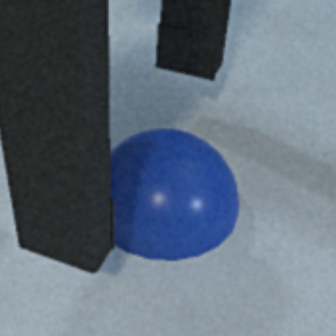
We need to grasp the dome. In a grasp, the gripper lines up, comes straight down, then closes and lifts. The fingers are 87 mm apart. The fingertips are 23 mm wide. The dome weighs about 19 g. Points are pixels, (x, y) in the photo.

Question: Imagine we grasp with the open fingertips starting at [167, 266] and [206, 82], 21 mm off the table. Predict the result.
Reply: It slips out of the fingers as they lift.
